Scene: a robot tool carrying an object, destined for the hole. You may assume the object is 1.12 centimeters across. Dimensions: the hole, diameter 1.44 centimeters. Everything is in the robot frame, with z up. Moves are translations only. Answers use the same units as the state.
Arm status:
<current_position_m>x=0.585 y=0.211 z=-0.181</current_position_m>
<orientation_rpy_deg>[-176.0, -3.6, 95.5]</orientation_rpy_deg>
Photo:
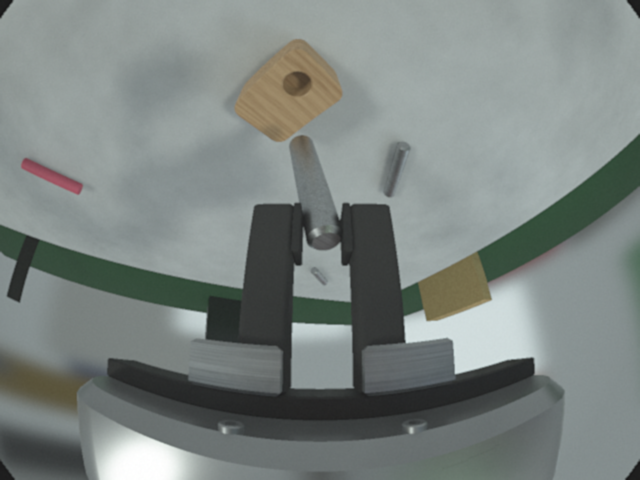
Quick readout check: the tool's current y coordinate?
0.211 m
